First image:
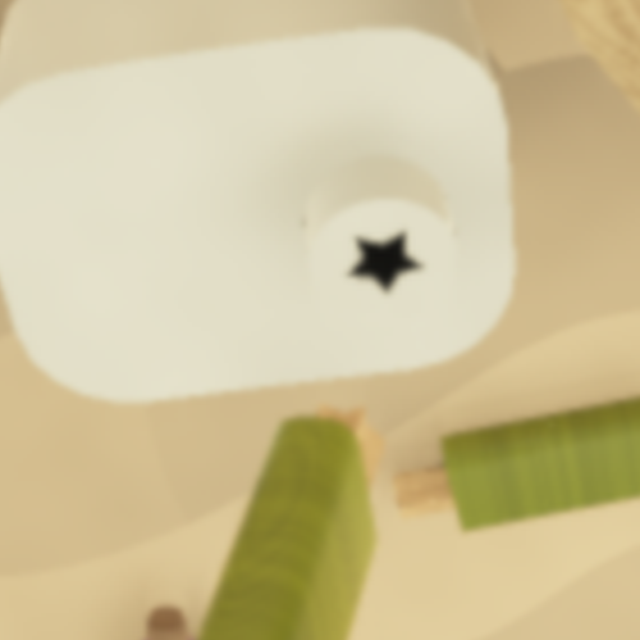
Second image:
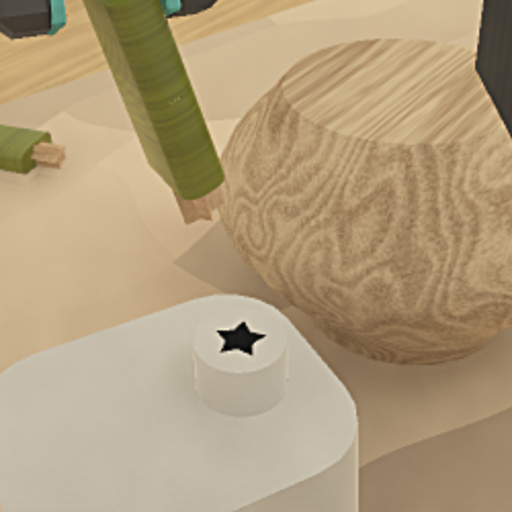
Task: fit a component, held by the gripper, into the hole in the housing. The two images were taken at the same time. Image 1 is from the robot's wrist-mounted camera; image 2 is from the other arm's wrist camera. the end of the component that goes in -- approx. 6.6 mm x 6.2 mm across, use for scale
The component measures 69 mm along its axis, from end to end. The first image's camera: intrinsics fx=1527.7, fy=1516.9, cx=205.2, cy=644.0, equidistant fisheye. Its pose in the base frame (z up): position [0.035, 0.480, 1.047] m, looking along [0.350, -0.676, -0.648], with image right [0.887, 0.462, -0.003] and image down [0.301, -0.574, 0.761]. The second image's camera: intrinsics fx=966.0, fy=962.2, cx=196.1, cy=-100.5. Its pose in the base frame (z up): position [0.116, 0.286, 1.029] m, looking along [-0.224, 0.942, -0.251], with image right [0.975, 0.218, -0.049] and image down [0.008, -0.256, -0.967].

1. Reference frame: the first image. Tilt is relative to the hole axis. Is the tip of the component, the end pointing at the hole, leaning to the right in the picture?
Yes
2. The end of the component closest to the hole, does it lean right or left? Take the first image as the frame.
It leans right.
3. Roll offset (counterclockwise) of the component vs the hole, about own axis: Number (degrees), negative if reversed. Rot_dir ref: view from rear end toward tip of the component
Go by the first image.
2
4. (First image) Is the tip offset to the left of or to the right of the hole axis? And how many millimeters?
5.2 mm left
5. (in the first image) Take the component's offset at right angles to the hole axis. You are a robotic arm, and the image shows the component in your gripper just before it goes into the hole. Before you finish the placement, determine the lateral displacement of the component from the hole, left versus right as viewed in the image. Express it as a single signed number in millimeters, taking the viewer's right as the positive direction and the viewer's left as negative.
-5.2 mm
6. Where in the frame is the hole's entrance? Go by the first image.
(384, 261)
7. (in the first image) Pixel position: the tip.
(347, 428)
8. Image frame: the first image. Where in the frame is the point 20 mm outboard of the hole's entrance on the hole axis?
(403, 391)
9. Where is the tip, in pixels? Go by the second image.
(202, 210)
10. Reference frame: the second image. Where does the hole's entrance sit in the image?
(239, 338)
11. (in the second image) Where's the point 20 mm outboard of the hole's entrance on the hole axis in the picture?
(234, 226)
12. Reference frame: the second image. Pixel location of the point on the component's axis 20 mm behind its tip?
(158, 99)
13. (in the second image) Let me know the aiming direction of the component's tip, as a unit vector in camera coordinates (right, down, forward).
[0.31, 0.89, 0.33]
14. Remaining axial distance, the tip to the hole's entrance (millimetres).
24.2 mm
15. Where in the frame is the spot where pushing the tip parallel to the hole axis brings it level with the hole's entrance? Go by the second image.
(209, 349)
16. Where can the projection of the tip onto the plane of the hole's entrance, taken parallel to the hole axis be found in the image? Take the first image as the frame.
(331, 266)
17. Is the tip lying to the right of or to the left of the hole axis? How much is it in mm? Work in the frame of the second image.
4.8 mm left
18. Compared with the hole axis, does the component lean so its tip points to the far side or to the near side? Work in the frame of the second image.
Far side
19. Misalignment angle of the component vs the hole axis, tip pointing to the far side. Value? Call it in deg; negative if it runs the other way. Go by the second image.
5
